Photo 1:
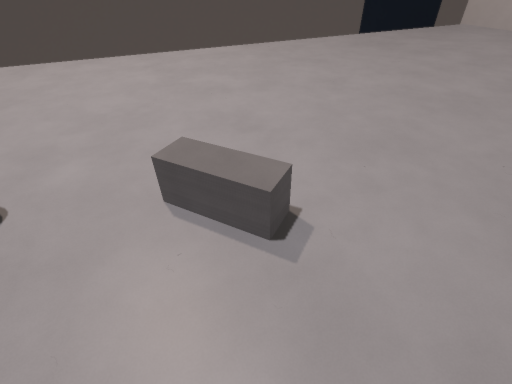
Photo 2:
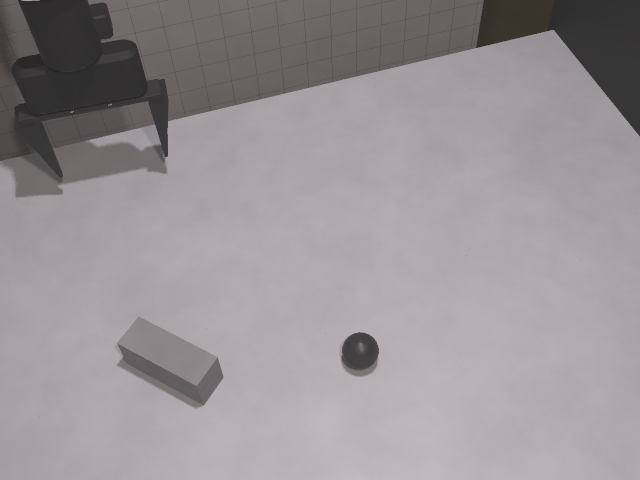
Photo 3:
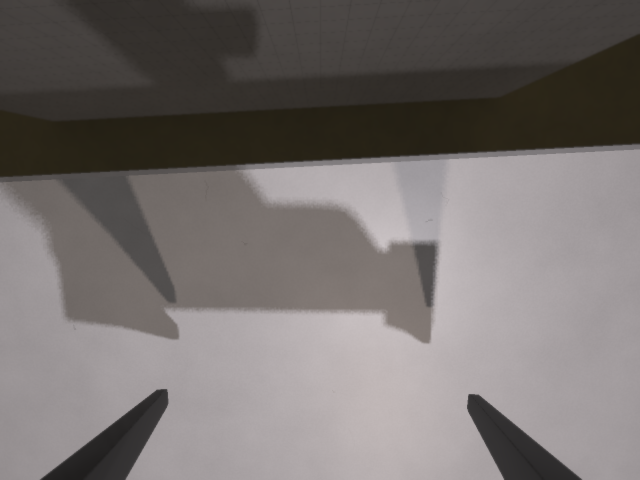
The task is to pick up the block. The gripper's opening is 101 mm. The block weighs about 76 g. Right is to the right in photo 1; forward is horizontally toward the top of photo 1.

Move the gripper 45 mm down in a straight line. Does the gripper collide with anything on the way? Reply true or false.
true
